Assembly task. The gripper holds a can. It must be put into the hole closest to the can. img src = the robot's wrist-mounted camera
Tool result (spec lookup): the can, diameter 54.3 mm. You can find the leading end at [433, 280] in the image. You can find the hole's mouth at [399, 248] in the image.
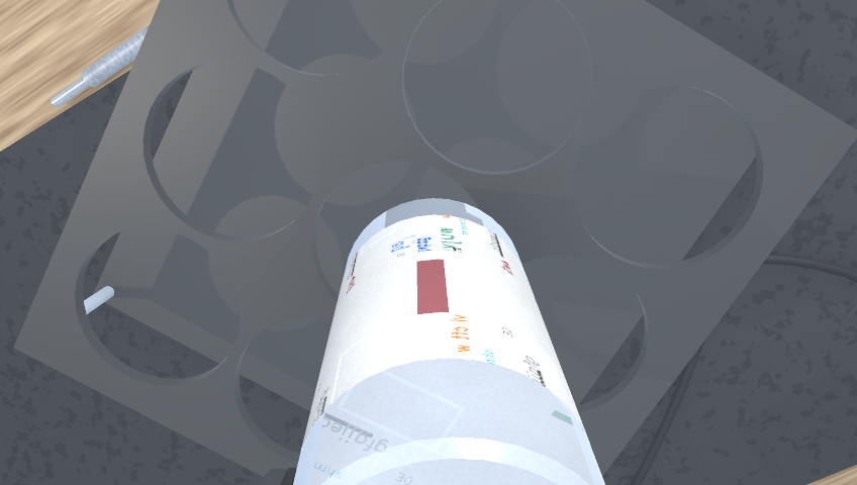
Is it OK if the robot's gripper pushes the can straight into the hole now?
No. Tilt the can's tail end 6° left and 3° closer to the camera, pivoting on its leading end. Shift the can 13 mm left and 4 mm closer to the camera. Then guide it straight in.
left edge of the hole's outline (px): [314, 226]
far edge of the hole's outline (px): [379, 327]
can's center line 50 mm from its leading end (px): [438, 363]
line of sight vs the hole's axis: 17°
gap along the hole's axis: 11 mm
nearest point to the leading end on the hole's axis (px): [395, 258]
